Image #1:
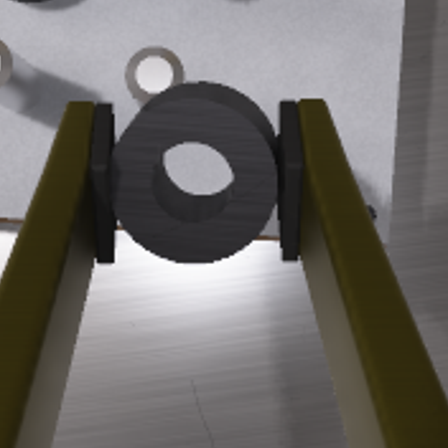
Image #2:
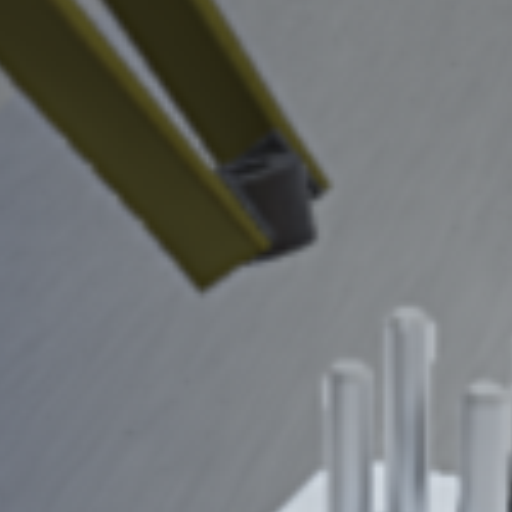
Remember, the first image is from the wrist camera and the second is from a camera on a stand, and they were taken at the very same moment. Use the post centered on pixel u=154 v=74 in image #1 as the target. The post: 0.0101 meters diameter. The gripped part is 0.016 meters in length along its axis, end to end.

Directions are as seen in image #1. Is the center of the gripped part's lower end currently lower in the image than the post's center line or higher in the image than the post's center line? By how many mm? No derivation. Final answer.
15.1 mm lower
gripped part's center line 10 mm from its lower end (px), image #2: (249, 201)
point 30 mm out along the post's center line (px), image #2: (346, 225)
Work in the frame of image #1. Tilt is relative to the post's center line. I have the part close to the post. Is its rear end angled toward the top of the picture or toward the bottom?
Bottom
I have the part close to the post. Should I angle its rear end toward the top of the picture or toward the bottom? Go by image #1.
Top
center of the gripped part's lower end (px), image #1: (201, 158)
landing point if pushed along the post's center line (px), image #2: (263, 371)
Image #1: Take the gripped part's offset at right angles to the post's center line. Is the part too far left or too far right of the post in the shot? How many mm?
Right, 7.9 mm
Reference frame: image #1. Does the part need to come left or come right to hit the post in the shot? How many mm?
Left, 7.9 mm
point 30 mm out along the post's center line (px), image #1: (147, 54)
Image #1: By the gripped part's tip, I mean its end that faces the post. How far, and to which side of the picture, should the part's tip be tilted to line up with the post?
5° to the left
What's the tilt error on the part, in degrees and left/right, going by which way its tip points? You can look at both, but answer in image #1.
5° right
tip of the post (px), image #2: (348, 366)
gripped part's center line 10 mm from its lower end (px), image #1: (196, 173)
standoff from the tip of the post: 26.0 mm
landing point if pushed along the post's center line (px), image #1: (201, 163)
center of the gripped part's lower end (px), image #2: (260, 251)
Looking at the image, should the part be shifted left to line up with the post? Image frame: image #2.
No
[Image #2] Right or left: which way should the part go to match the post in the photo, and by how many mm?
Right, 16.9 mm
